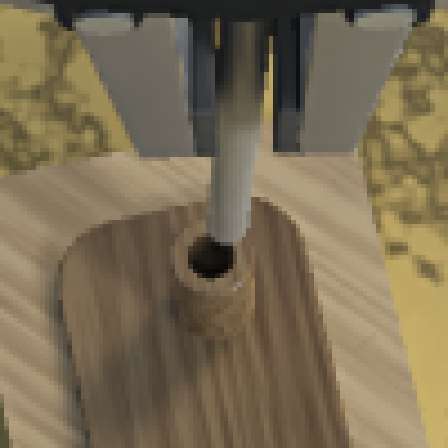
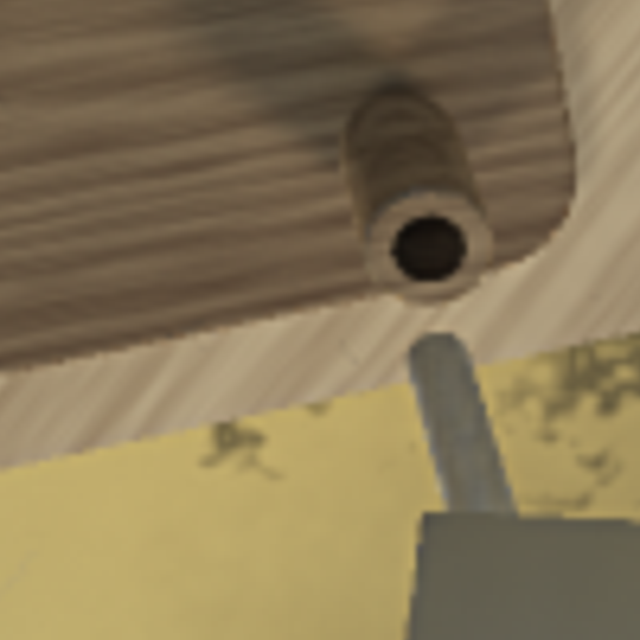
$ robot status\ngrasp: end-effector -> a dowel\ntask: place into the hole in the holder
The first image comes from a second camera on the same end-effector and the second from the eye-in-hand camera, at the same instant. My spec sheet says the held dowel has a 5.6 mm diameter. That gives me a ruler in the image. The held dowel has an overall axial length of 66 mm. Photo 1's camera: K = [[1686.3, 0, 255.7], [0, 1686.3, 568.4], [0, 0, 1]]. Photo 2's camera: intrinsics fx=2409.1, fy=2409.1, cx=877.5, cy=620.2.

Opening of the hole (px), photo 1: (211, 256)
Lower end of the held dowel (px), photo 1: (227, 225)
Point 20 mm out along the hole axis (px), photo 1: (205, 203)
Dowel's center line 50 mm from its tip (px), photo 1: (244, 43)
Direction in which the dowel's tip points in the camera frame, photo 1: [-0.05, 0.19, 0.98]
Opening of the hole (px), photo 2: (429, 249)
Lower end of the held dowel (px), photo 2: (437, 358)
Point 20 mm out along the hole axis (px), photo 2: (460, 356)
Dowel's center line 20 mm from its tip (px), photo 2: (476, 492)
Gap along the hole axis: 15.6 mm
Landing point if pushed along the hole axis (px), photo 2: (414, 275)
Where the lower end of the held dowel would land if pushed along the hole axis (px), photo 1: (229, 265)

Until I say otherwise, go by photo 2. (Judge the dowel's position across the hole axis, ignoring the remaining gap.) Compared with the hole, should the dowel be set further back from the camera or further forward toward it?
Further forward

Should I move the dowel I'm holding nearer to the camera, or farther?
I should move it nearer.

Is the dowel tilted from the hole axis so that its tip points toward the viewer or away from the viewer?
Toward

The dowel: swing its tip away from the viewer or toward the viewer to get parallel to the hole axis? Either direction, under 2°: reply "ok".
Away

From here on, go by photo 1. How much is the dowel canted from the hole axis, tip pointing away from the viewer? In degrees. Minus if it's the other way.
-1
